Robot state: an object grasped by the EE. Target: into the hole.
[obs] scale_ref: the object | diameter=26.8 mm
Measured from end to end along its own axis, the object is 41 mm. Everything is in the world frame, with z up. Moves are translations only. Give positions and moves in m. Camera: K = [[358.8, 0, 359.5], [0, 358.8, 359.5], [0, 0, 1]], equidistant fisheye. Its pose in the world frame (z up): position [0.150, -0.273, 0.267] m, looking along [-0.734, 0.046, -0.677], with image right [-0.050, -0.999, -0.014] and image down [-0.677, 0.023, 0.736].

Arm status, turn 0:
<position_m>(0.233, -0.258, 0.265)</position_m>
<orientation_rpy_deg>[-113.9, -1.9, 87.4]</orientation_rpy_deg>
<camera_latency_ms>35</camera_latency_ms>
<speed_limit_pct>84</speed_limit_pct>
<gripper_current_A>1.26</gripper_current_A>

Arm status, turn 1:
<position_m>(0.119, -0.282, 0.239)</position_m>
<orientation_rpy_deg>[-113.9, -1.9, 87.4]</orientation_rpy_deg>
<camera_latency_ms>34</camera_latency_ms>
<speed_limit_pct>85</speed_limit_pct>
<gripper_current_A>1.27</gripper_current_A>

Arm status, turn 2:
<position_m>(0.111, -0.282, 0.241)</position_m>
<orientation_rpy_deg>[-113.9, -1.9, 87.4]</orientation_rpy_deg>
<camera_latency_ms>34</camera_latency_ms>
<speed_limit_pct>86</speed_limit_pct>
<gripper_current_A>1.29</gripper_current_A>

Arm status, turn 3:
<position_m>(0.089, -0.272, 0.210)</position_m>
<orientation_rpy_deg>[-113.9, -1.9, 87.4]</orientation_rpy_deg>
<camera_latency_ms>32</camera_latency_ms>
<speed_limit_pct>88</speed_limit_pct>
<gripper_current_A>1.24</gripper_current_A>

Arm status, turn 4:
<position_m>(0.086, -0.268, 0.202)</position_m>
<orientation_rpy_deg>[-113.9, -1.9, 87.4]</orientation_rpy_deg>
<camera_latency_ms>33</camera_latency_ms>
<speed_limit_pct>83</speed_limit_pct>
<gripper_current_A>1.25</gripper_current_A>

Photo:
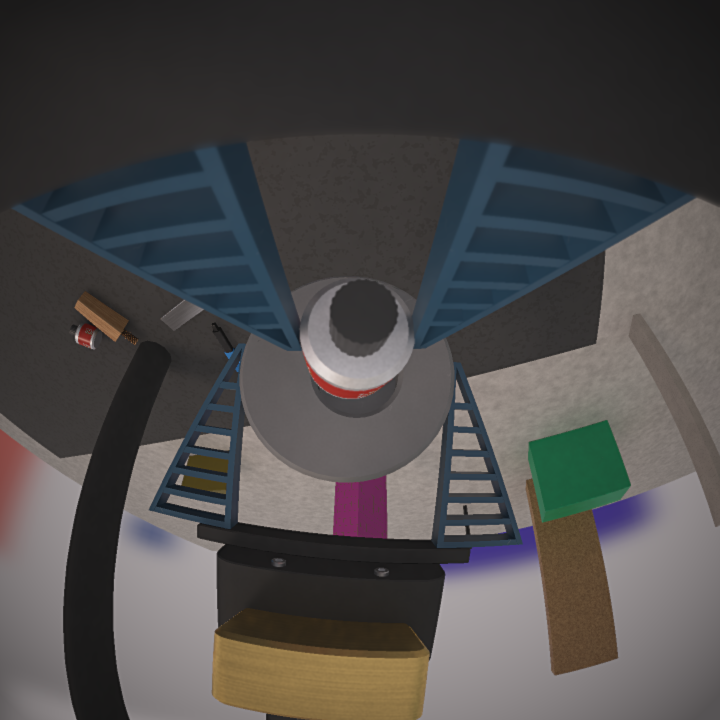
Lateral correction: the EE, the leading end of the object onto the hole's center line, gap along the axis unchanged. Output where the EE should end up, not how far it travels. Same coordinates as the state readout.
(0.085, -0.270, 0.203)

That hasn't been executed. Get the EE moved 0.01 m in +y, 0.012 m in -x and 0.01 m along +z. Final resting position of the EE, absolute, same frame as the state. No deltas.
(0.074, -0.258, 0.212)

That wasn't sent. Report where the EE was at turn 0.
(0.233, -0.258, 0.265)

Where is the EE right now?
(0.086, -0.268, 0.202)
